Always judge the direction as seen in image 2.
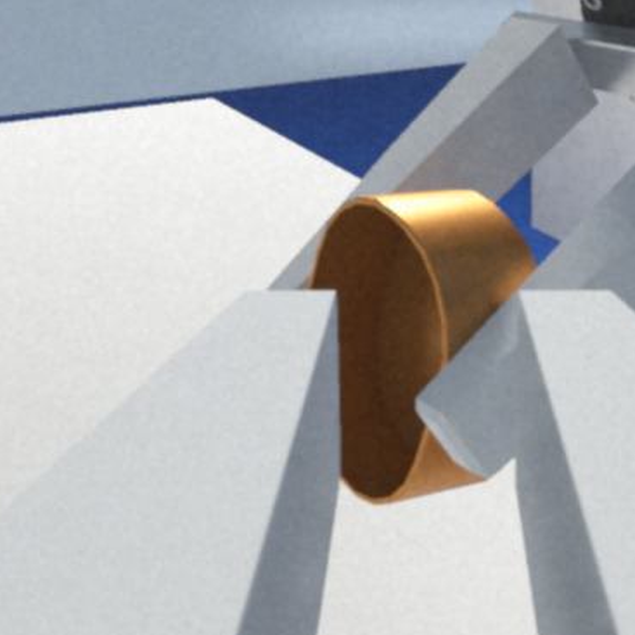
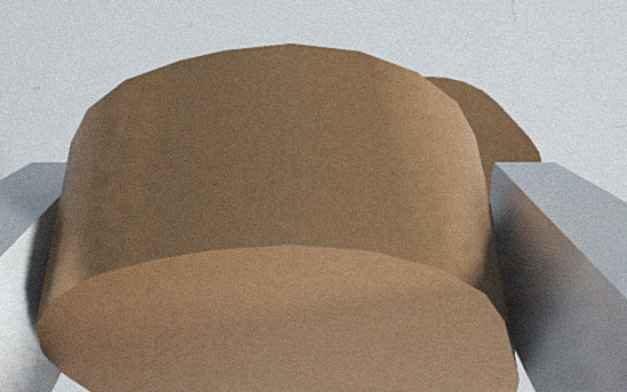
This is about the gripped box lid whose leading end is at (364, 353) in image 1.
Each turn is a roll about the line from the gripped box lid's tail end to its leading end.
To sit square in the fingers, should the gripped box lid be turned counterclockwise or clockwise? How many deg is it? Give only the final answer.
18 degrees clockwise
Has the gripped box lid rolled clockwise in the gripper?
No
